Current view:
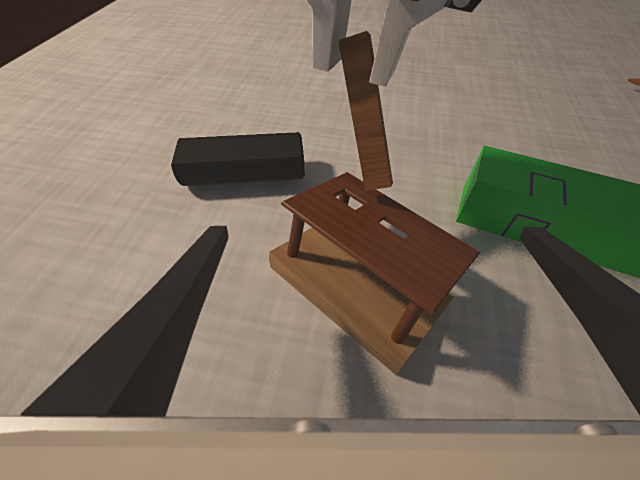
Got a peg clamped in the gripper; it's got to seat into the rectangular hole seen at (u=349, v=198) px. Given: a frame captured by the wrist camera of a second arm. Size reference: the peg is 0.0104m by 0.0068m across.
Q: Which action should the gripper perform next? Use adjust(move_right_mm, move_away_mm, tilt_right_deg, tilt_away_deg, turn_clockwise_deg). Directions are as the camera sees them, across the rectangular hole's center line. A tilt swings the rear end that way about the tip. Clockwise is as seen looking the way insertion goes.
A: adjust(-9.8, -4.7, 28, -17, 23)
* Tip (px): [379, 187]
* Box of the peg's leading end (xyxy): [365, 183, 393, 190]
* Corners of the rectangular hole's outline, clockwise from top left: [333, 194], [345, 189], [366, 202], [355, 209]
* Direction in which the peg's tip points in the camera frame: [0.21, 0.93, 0.30]
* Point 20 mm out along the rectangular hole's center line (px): [363, 154]
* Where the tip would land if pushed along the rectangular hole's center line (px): [374, 200]
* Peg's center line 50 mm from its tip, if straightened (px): [427, 50]
